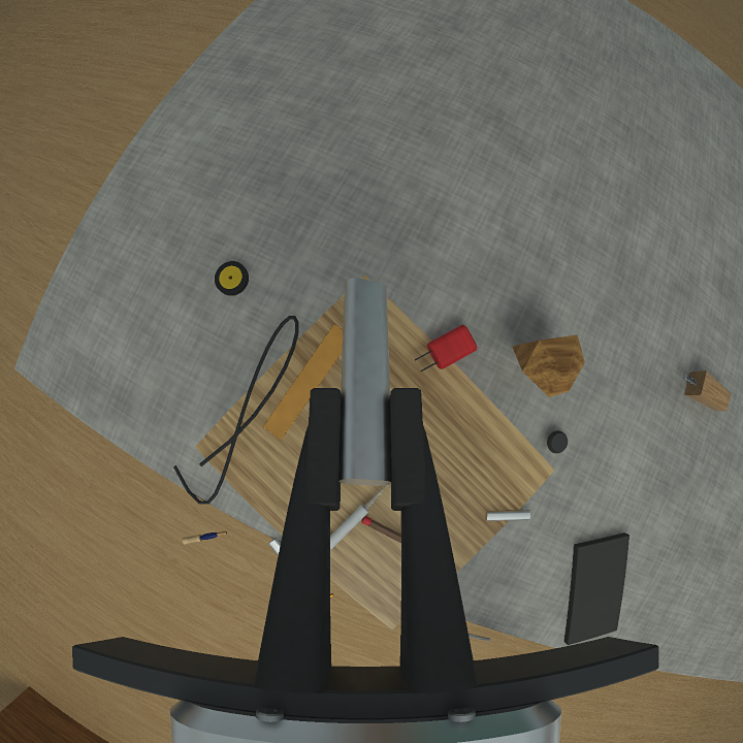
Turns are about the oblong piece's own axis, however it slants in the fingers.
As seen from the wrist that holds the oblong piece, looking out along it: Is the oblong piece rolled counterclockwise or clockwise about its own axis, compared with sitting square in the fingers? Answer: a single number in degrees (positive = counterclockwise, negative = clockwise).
-18.3
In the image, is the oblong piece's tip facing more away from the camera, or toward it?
Away
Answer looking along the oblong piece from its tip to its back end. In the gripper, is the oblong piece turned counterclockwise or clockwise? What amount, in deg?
Counterclockwise, 18.3°
